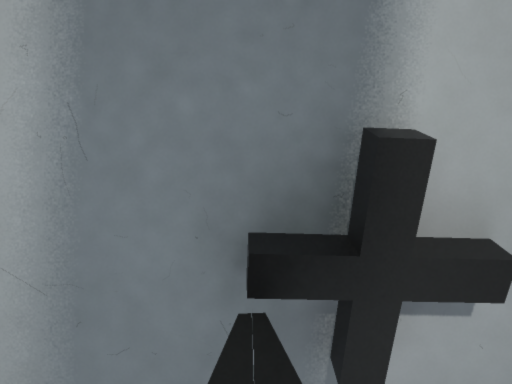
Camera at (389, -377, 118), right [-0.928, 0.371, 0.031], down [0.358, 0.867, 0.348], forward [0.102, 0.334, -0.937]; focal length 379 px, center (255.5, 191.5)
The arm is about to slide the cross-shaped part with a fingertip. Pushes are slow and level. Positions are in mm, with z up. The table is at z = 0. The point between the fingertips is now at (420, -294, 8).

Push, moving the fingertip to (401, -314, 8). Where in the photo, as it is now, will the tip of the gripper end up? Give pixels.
(284, 253)

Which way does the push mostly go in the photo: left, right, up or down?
up

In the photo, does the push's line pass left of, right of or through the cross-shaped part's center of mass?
Left of it

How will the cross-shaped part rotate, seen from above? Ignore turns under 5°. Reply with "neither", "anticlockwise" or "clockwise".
clockwise
